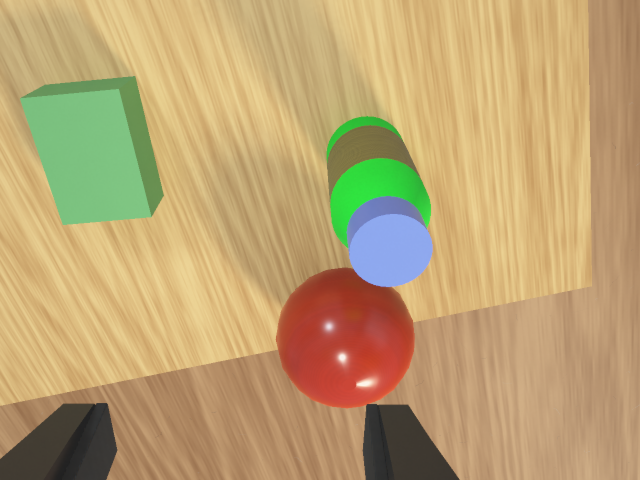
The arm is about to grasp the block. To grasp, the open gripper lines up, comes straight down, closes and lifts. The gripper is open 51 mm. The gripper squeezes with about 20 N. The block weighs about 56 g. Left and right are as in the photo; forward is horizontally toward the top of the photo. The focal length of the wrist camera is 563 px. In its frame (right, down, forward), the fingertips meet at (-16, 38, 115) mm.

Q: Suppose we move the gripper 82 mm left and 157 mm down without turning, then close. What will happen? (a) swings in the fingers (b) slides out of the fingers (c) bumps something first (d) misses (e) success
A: e

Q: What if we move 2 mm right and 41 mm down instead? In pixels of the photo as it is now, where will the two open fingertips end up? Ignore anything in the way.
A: (169, 308) and (359, 310)

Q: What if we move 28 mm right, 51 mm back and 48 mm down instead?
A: (275, 425) and (433, 426)

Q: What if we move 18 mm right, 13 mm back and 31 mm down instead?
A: (225, 370) and (418, 371)
